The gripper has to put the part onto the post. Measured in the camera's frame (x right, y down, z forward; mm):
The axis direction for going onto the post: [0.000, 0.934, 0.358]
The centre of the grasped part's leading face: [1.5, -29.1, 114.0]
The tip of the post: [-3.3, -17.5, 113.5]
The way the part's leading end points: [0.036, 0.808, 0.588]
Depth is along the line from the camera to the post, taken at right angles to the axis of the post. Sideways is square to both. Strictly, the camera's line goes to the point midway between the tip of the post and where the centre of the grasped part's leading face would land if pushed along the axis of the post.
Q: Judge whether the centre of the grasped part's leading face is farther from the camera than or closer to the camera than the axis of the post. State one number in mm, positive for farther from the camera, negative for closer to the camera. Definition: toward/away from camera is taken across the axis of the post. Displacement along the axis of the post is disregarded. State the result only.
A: 5
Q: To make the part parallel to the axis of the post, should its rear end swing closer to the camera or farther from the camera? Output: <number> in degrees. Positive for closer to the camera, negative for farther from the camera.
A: -15
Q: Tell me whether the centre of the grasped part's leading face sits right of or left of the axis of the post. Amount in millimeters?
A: Right, 5 mm
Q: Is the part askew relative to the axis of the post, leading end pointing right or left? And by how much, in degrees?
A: Right, 2°
